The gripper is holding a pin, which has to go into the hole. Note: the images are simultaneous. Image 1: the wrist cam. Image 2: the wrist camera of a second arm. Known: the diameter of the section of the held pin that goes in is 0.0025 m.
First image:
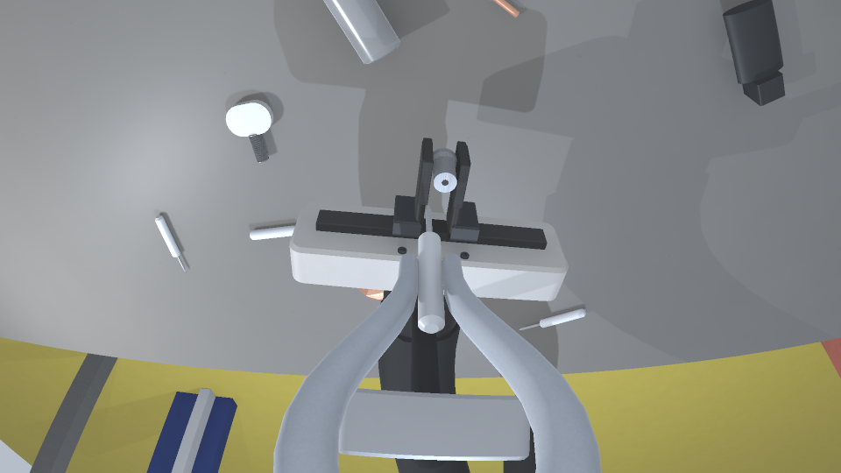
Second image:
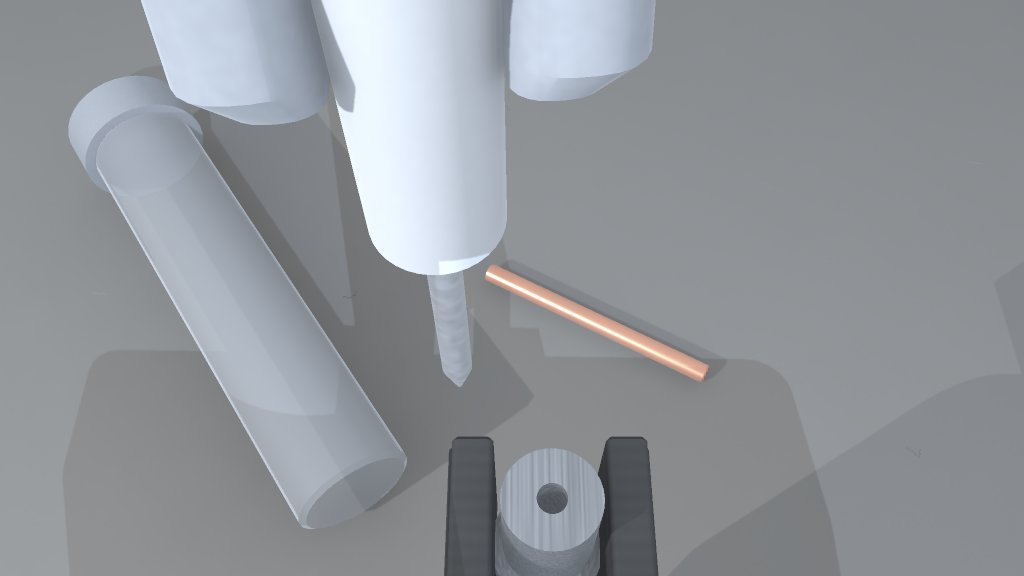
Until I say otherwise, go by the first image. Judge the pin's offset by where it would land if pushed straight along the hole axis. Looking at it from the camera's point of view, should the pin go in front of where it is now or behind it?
behind
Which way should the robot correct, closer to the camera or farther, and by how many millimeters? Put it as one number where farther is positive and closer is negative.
+3.9 mm
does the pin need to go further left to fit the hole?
no
